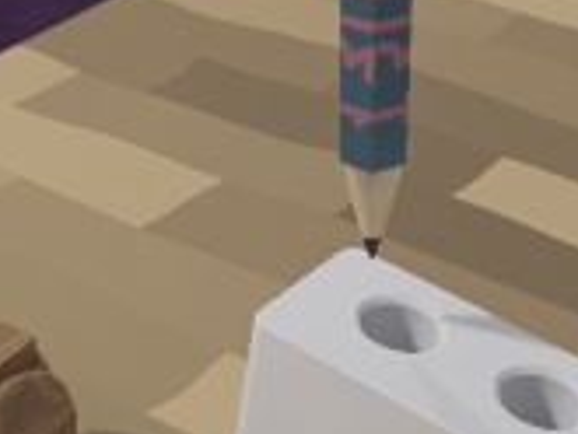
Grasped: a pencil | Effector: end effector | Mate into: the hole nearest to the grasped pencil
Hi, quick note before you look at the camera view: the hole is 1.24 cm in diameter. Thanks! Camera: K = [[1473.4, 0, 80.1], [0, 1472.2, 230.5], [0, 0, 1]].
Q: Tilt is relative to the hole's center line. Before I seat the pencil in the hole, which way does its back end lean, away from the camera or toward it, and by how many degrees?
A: Toward the camera, by 3 degrees.

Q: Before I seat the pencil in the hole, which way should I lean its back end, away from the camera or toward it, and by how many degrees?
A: Away from the camera, by 3 degrees.

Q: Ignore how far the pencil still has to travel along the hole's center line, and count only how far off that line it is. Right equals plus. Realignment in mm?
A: 6.5 mm

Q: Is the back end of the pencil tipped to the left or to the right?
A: left
